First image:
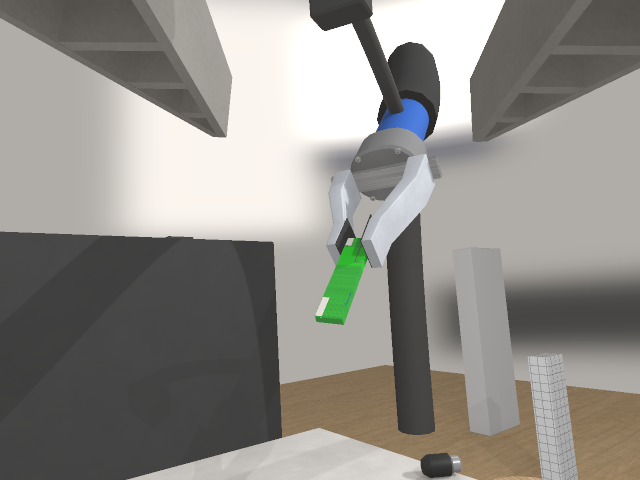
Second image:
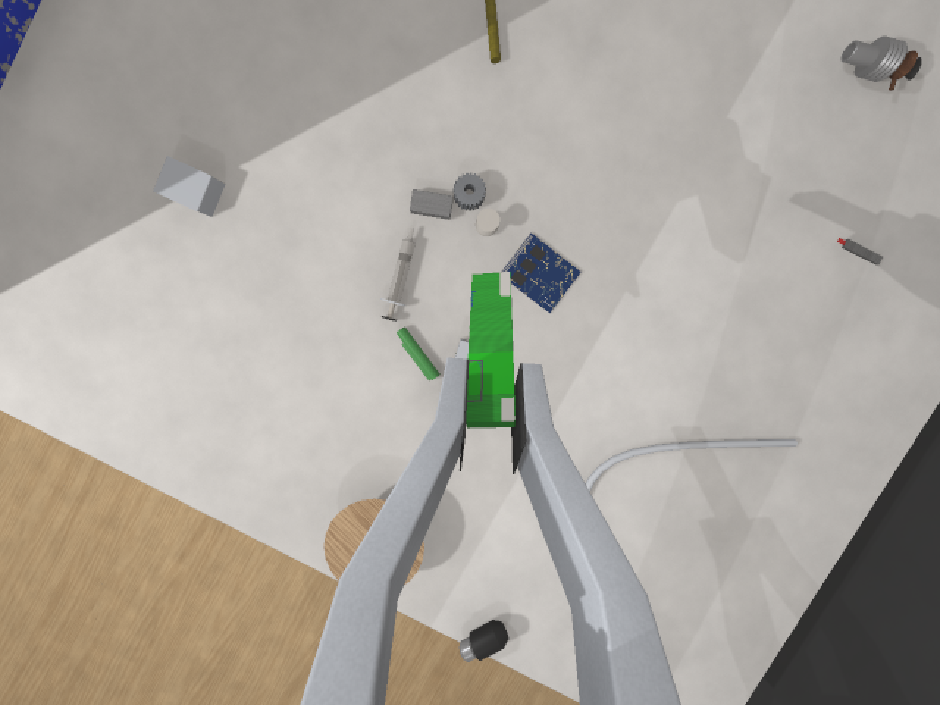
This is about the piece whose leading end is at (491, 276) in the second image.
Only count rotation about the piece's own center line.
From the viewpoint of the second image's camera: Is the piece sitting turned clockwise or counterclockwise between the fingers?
Counterclockwise
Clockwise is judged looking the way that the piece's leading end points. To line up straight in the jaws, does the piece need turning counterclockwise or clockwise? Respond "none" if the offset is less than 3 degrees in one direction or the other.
Clockwise
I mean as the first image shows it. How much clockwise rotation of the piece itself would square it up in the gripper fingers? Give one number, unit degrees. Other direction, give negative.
-11
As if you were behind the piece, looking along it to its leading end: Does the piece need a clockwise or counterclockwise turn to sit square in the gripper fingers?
Clockwise
